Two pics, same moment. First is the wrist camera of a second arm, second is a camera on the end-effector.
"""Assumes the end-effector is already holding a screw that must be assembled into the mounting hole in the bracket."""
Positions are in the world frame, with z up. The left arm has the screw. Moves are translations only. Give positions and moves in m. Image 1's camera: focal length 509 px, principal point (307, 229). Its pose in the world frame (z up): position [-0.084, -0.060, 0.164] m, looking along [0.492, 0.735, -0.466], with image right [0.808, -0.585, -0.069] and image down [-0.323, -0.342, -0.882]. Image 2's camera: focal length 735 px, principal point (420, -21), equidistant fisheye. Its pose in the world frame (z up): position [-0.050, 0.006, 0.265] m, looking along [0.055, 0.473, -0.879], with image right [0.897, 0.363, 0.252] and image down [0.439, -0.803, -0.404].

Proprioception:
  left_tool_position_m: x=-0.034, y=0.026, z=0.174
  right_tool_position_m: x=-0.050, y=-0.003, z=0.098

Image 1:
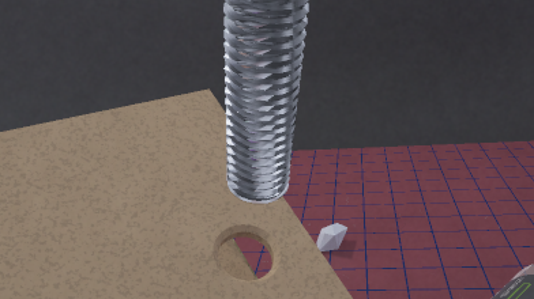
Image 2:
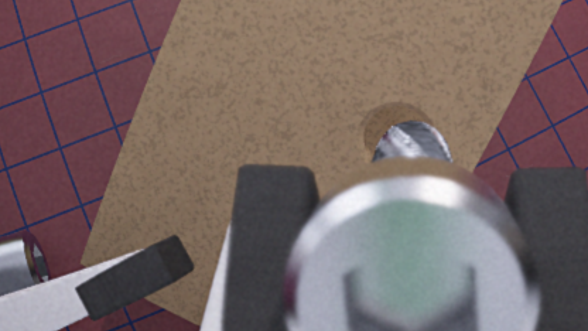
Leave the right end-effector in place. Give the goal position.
x=-0.050, y=-0.003, z=0.098
